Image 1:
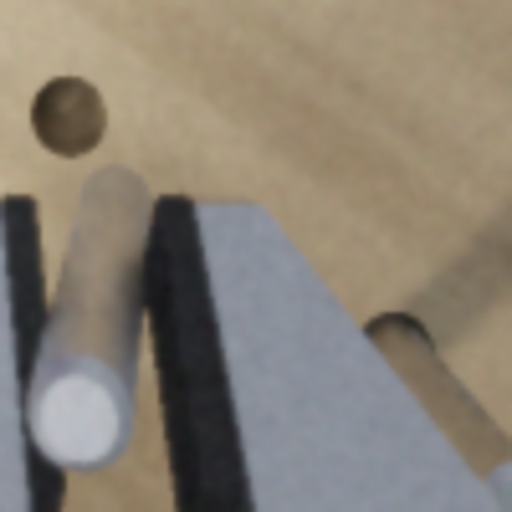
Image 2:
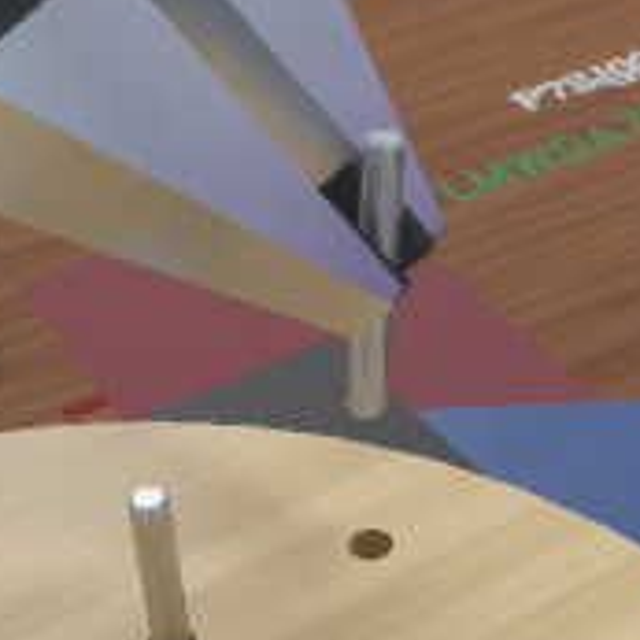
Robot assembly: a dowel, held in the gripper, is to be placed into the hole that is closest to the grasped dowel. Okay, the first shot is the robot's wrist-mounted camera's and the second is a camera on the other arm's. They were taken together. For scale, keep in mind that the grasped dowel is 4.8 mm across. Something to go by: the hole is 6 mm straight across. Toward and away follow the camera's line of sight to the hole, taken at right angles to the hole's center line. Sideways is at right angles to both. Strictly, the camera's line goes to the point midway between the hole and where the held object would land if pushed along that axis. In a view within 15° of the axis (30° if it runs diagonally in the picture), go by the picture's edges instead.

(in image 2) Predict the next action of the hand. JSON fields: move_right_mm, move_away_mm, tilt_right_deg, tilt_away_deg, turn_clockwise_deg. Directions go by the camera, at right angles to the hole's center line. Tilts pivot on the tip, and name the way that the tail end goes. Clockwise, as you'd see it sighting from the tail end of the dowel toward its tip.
{"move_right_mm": -0.5, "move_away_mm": 0.2, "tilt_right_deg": -7, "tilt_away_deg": -10, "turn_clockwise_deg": 0}
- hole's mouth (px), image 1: (69, 116)
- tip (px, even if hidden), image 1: (117, 202)
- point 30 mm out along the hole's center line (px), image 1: (140, 253)
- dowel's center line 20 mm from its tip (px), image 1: (99, 304)
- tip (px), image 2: (365, 411)
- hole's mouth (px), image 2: (370, 544)
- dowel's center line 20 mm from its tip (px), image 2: (376, 261)
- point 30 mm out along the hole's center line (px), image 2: (358, 360)
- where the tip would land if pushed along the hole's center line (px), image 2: (374, 545)
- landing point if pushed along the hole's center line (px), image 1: (68, 109)
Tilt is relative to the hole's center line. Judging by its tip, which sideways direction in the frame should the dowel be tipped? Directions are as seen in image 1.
Left
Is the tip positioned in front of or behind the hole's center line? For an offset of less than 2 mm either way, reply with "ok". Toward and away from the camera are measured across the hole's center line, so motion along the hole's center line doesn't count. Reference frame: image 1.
ok
